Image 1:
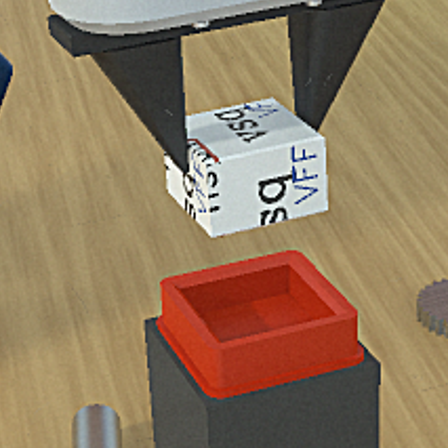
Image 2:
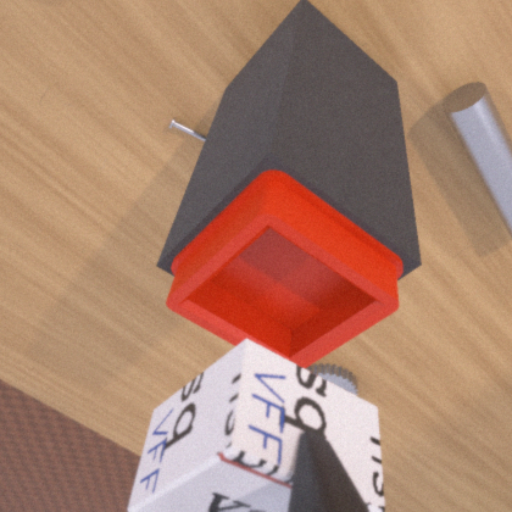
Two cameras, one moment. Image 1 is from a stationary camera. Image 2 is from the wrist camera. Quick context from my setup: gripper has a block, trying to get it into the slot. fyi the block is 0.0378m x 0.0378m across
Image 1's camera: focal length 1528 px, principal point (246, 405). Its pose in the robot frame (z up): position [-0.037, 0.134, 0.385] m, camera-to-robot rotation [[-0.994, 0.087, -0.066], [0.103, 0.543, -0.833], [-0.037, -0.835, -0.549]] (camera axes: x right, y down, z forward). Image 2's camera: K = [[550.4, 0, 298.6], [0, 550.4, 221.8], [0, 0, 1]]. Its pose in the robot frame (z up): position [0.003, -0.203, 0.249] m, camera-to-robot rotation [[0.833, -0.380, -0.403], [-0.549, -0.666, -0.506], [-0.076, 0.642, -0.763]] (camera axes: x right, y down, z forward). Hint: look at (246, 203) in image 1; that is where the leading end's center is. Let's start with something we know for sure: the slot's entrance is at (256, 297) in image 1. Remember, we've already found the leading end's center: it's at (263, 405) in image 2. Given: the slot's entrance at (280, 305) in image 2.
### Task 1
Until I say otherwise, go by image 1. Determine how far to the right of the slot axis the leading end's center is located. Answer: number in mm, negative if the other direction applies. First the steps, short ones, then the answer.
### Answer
Leading end at (246, 203), slot at (256, 297)
Gap along the axis ≈ 35.6 mm
Pushed straight in, it lands at (250, 303)
Its miss has a component of 6.6 px left
Scale that way ≈ 3.1 px/mm
Offset = 6.6 / 3.1 = 2.1 mm
=> -2.1
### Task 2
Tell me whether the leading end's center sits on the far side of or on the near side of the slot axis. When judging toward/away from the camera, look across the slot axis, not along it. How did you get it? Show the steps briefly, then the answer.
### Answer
Image 1: leading end at (246, 203), slot at (256, 297)
Image 2: leading end at (263, 405), slot at (280, 305)
Let g be the gap along the axis, d the offset away from image 1's camera, and s the offset to the right in image 1
s ≈ -2.1 mm
In image 1 it looks 29.1 mm out along the axis: 0.87 g + 0.49 d = 29.1
In image 2 it looks -0.6 mm across the axis (right is positive): 0.57 d - 0.82 s = -0.6
Solving: g = 35.7 mm, d = -4.1 mm
=> near side
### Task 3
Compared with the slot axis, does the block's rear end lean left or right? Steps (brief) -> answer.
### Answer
Leading end at (246, 203)
20 mm back along its center line: (242, 142)
If it were straight, that would be at (244, 142)
The difference has a component of 1.8 px left
At about 3.31 px/mm, that's 1.8 / 3.31 = 0.5 mm
Its rear end leans asin(0.5 / 20) = 1° that way, so its leading end points right
=> left
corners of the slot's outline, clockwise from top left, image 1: (178, 283), (288, 258), (338, 311), (222, 339)
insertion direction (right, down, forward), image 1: [0.04, 0.84, 0.55]
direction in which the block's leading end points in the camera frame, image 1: [0.06, 0.85, 0.53]
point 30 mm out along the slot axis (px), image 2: (267, 395)
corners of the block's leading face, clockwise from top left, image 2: (159, 406), (247, 338), (372, 404), (276, 457)
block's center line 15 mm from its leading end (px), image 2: (257, 467)
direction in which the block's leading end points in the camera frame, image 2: [0.04, -0.65, 0.76]
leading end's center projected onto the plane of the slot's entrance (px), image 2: (279, 294)
